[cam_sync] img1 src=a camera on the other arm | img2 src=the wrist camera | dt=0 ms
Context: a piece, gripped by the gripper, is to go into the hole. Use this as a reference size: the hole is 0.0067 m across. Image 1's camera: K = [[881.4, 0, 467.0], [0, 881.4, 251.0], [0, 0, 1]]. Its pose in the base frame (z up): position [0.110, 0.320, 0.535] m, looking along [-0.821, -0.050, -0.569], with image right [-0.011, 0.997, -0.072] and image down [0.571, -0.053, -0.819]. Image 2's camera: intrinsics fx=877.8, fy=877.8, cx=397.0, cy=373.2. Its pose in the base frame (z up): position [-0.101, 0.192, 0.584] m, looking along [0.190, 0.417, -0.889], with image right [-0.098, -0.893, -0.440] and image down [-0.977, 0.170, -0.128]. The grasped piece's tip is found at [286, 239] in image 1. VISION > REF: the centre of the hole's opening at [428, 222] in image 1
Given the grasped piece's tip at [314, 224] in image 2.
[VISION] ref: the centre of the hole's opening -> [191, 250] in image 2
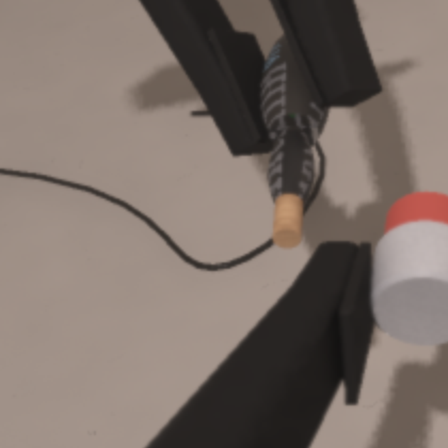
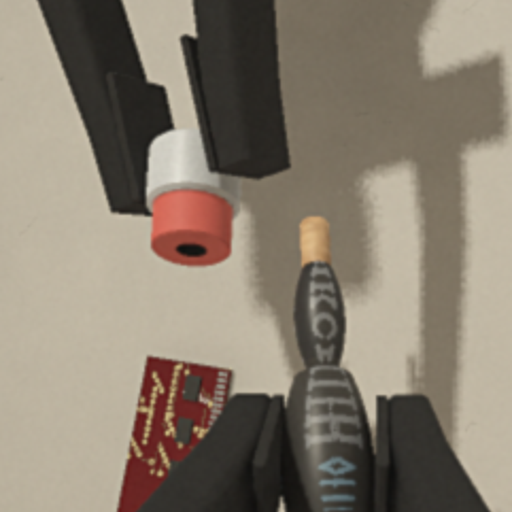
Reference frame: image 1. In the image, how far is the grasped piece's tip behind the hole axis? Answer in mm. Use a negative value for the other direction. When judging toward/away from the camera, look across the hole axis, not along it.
10.0

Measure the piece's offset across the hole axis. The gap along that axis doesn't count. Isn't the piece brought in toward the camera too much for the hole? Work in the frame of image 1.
No

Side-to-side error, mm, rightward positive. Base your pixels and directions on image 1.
-27.3 mm

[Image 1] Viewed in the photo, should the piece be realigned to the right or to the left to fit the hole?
Right

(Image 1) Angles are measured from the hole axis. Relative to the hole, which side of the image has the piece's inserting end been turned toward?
Right

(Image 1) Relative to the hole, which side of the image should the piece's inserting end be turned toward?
Left

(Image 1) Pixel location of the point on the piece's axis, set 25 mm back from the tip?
[292, 158]

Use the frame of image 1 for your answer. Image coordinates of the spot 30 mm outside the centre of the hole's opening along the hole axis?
[432, 132]

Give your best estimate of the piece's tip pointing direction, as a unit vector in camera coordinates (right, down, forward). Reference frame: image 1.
[0.09, 0.72, -0.69]

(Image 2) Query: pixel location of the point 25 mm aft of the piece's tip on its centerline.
[320, 335]

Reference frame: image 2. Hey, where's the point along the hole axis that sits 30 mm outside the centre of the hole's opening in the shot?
[184, 384]

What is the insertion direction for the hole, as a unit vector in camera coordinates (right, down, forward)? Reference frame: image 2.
[-0.03, -0.95, 0.32]

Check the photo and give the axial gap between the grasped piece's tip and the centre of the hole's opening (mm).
0.4

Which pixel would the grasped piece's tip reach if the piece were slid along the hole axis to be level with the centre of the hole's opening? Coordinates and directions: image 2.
[314, 222]

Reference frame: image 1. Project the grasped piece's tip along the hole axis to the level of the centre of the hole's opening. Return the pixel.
[286, 240]
